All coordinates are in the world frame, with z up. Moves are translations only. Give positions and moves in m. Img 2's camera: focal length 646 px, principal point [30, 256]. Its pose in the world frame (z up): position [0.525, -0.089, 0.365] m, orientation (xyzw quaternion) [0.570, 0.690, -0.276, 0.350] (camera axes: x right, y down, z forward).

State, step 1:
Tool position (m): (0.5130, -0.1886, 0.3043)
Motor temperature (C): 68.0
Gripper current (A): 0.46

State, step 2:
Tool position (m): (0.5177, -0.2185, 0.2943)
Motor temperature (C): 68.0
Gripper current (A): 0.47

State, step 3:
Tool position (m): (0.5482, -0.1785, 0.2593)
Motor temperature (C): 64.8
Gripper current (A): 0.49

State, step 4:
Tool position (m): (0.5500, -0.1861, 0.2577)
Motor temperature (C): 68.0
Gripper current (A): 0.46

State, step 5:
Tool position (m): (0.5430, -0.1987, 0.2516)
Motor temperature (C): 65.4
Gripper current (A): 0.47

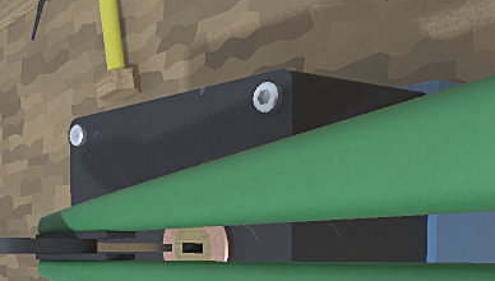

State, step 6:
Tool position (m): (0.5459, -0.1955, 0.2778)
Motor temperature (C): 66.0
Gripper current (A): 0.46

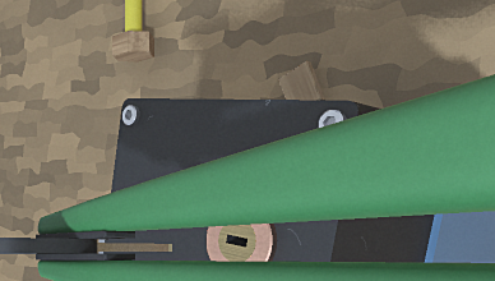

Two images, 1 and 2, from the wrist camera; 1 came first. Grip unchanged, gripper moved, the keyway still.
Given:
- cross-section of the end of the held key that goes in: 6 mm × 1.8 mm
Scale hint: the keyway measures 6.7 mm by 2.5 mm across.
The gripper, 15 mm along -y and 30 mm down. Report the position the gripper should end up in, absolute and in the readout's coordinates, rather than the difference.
(0.5459, -0.2105, 0.2478)
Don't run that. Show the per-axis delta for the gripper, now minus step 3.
(-0.0023, -0.0170, 0.0185)
